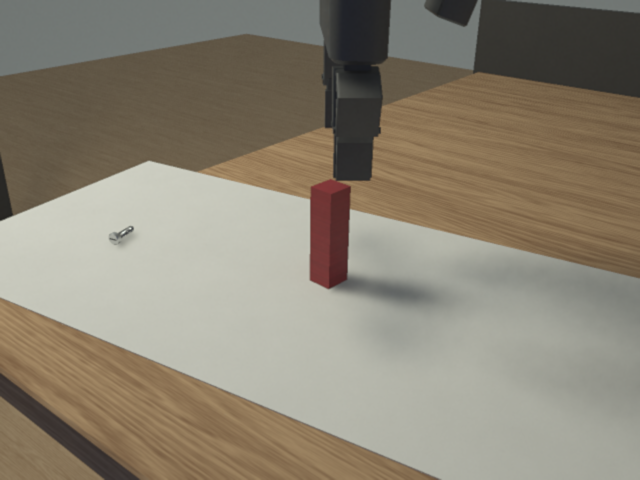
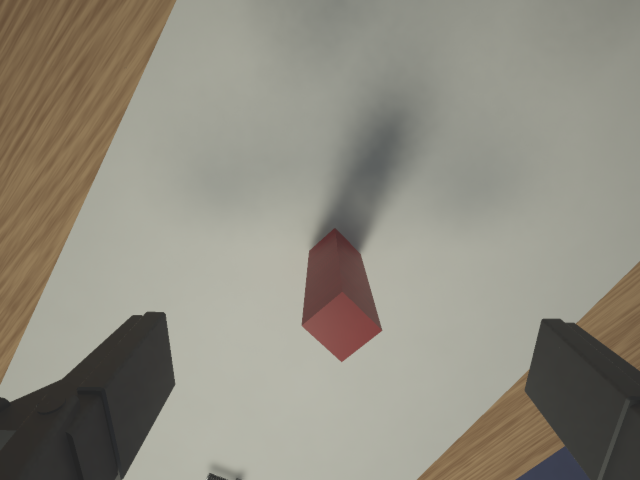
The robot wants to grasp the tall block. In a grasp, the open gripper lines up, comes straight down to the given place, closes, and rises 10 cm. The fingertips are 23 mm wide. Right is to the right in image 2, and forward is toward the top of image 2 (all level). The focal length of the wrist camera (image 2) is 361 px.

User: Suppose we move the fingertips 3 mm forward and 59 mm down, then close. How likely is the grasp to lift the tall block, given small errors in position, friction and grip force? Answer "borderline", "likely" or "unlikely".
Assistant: borderline
